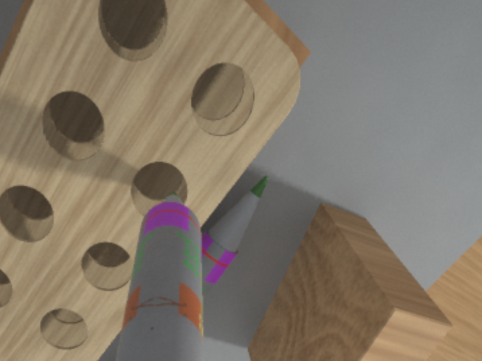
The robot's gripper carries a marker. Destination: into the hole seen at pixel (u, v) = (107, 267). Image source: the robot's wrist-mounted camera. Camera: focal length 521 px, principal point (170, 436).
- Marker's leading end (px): (173, 194)
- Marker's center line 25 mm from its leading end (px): (171, 225)
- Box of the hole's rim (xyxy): [81, 242, 133, 291]
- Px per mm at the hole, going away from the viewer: 2.6
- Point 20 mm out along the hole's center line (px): (105, 294)
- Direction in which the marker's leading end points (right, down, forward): [0.03, -0.69, 0.72]
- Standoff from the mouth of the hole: 2.4 mm
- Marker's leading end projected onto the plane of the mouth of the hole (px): (173, 192)
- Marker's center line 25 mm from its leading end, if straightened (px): (178, 225)
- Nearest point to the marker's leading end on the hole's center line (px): (107, 270)
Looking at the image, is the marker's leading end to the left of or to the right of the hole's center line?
Right
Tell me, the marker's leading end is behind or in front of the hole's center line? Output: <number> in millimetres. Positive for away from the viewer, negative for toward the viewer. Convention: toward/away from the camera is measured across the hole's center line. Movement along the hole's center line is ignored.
-26.3
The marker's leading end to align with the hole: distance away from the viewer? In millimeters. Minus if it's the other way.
26.3
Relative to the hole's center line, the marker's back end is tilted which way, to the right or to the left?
Left
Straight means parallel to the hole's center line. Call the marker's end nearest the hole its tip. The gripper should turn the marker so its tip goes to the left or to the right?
So the tip goes to the left.
